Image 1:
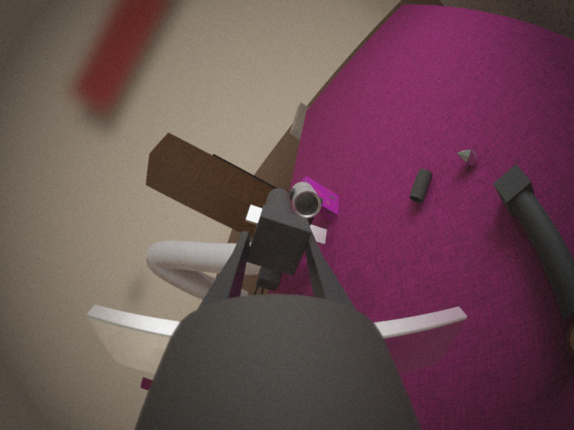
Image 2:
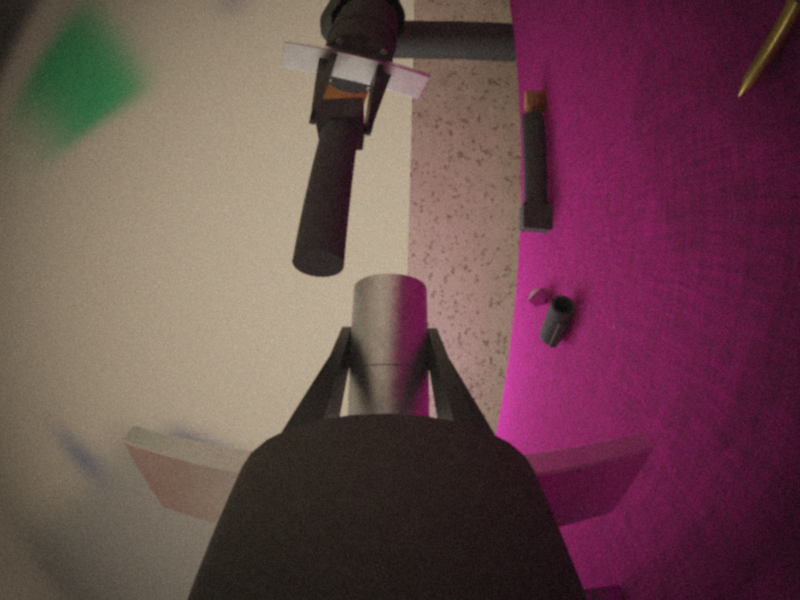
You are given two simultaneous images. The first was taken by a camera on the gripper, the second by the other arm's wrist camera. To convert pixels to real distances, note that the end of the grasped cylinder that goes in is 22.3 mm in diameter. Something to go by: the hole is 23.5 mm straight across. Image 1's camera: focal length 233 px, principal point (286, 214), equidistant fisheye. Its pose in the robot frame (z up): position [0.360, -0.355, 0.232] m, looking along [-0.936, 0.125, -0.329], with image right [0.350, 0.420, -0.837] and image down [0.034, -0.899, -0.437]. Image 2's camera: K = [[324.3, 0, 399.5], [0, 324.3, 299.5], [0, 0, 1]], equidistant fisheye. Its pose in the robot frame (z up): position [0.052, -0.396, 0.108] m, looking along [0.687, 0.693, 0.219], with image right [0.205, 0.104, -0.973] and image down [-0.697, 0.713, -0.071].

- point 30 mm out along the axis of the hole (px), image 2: (391, 229)
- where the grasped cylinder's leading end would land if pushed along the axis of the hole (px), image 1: (278, 196)
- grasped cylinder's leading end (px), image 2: (318, 264)
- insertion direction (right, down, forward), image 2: [0.00, 0.92, -0.39]
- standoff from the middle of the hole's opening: 11 mm
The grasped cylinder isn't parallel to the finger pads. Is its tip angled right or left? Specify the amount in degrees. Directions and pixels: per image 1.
0°
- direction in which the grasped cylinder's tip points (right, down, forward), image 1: [-0.03, -0.28, 0.96]
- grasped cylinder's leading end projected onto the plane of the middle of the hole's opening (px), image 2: (315, 287)
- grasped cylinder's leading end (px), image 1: (278, 199)
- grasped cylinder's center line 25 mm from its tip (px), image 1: (278, 205)
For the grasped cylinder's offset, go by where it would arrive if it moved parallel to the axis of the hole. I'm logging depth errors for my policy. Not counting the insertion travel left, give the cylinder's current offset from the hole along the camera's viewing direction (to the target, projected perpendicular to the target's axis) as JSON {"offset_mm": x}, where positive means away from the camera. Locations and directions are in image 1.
{"offset_mm": -15}
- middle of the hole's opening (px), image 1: (307, 204)
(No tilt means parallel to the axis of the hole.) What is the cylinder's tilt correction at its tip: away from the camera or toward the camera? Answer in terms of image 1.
The tip needs 2° toward the camera.
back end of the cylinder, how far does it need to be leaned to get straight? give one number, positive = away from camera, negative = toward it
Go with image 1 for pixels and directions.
+2°
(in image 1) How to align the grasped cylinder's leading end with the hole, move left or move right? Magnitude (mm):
27 mm right
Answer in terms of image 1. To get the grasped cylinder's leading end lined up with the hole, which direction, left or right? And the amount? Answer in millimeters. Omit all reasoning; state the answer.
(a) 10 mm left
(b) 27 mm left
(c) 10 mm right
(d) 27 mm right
d
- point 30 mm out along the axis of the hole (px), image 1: (311, 214)
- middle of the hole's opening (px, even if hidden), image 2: (390, 290)
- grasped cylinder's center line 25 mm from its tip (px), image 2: (324, 218)
